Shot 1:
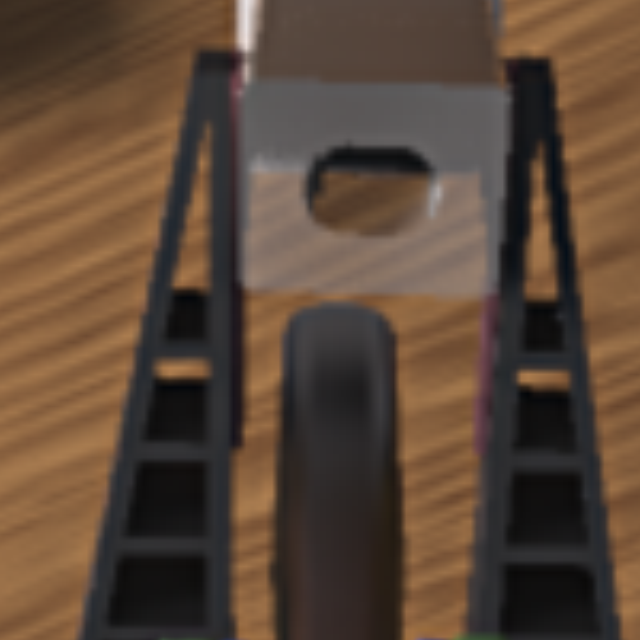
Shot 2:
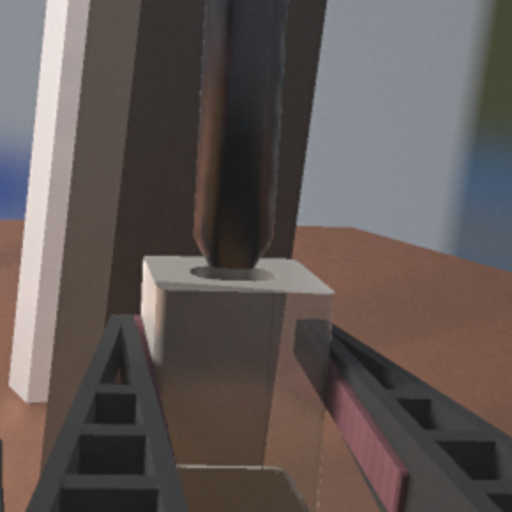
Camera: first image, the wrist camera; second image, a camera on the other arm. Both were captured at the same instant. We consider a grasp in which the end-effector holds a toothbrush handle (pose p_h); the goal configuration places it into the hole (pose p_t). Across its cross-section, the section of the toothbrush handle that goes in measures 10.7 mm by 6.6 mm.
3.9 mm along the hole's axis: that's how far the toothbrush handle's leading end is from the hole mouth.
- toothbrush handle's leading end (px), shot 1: [339, 321]
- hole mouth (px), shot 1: [372, 191]
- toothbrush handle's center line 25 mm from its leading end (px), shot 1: [338, 438]
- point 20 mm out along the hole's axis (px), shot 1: [374, 273]
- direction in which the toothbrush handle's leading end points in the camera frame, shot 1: [0.01, -0.54, 0.84]
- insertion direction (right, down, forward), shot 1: [0.01, -0.54, 0.84]
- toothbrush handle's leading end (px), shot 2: [231, 265]
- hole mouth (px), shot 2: [232, 273]
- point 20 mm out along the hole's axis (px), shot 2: [240, 140]
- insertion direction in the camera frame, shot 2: [-0.03, 0.99, 0.13]
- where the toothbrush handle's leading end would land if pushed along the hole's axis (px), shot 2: [229, 293]
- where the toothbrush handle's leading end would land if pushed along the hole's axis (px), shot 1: [339, 304]
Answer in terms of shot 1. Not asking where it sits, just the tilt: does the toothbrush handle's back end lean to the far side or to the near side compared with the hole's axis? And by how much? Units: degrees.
0°
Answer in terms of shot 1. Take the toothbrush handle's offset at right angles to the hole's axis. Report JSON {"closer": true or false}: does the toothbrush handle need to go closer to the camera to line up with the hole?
{"closer": true}
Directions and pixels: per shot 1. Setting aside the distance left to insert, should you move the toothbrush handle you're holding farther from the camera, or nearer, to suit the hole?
Nearer
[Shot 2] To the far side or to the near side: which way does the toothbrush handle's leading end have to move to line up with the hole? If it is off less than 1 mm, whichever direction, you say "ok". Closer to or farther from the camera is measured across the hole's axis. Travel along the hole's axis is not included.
far side
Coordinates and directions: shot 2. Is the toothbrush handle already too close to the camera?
Yes
